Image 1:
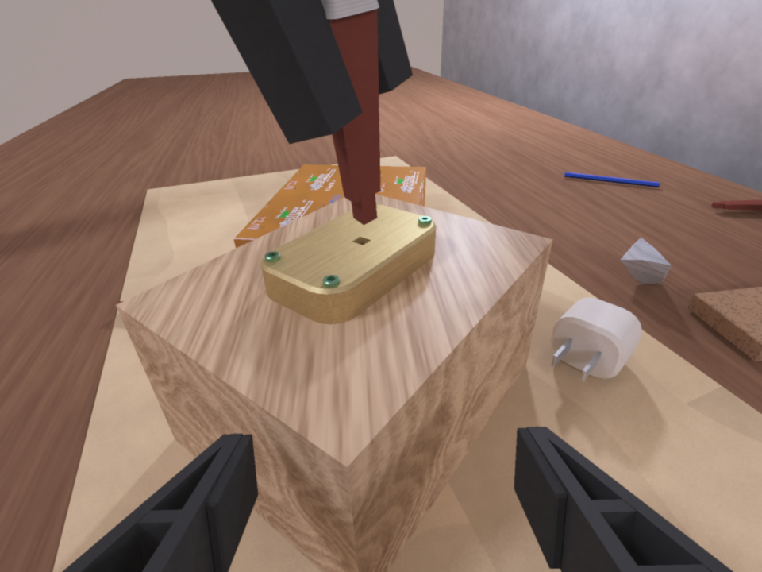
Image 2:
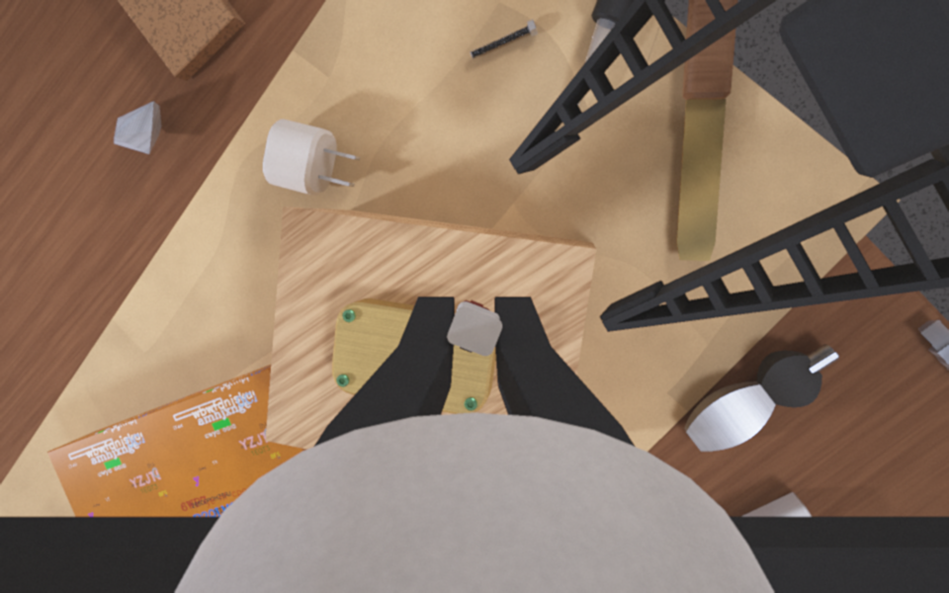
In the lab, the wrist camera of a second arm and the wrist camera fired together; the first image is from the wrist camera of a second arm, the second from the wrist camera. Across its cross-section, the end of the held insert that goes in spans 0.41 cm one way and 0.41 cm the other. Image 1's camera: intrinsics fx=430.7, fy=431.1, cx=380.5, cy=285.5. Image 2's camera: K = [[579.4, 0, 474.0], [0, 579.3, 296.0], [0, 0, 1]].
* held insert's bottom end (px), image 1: (365, 218)
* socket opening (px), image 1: (361, 240)
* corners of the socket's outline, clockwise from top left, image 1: (352, 241), (360, 236), (371, 239), (362, 244)
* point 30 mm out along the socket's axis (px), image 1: (356, 150)
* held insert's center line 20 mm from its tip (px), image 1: (356, 137)
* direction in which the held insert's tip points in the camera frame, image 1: [0.06, 0.72, 0.69]
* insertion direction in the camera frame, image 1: [0.03, 0.84, 0.54]
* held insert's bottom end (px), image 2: (474, 308)
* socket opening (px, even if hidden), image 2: (408, 351)
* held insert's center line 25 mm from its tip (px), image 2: (474, 316)
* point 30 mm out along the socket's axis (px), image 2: (381, 372)
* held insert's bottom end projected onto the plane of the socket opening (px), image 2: (486, 298)
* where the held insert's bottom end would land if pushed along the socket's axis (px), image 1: (369, 300)

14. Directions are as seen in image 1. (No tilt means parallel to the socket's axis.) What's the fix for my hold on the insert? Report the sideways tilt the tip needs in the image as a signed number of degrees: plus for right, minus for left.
-3°

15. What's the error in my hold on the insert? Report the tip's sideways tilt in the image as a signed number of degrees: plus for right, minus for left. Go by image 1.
3°

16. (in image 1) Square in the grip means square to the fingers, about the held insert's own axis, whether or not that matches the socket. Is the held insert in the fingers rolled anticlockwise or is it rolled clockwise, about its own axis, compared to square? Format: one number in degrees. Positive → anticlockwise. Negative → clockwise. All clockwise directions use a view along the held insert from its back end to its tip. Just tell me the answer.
-21

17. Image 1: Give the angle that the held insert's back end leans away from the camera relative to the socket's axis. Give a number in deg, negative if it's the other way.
-10

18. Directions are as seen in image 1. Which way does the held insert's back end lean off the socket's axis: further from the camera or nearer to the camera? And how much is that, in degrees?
10 degrees nearer

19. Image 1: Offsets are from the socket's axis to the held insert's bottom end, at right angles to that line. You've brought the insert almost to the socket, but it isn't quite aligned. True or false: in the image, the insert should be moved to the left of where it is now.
True

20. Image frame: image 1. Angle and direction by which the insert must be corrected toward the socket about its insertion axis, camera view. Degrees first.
14° counterclockwise

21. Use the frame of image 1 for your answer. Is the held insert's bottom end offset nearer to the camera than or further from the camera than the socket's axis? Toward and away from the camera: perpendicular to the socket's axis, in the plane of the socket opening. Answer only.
nearer

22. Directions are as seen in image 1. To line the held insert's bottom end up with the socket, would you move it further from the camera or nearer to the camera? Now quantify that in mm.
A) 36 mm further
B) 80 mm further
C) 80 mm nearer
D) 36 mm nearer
A

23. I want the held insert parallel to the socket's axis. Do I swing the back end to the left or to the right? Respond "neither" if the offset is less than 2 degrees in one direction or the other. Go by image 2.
left

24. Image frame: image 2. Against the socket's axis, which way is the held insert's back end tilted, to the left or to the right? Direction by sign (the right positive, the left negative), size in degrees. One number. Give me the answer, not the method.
+10
